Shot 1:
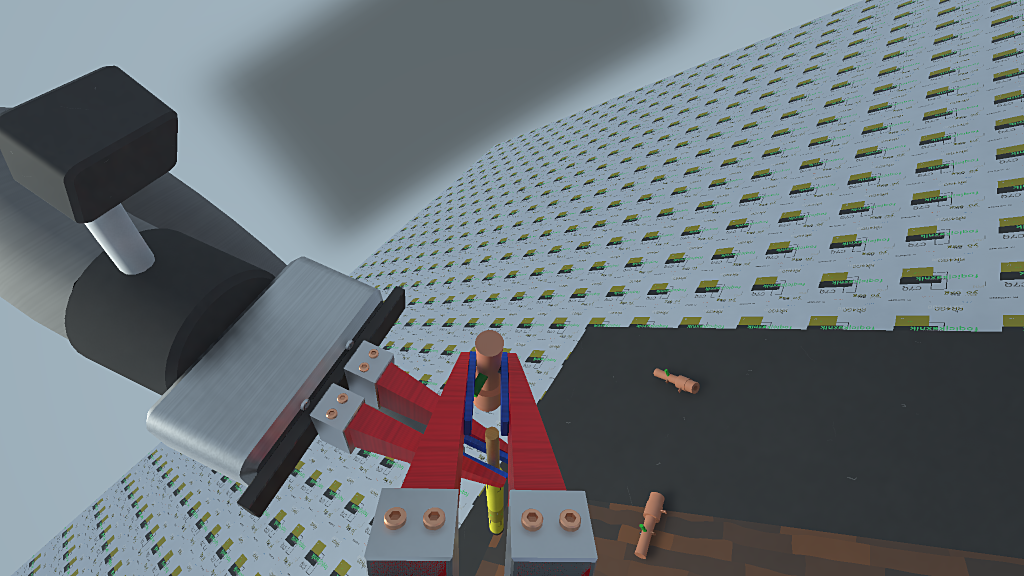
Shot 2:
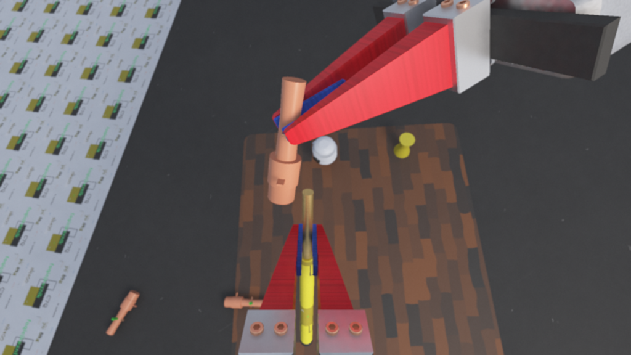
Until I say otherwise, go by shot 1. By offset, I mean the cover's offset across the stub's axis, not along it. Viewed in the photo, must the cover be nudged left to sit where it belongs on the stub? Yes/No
No
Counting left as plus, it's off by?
1.0 mm
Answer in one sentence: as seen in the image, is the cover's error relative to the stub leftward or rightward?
Its error is leftward.
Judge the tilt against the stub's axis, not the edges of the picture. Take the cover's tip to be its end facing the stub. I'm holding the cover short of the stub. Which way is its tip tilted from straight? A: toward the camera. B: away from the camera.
B
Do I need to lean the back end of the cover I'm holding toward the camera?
No.
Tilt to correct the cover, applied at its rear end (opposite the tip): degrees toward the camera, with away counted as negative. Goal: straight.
-9.2°
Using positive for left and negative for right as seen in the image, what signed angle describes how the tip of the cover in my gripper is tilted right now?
1.7°
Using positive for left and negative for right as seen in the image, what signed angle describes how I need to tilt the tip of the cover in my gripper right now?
-1.7°
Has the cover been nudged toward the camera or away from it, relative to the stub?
Away from it
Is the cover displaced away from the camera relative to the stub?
Yes
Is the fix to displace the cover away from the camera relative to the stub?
No
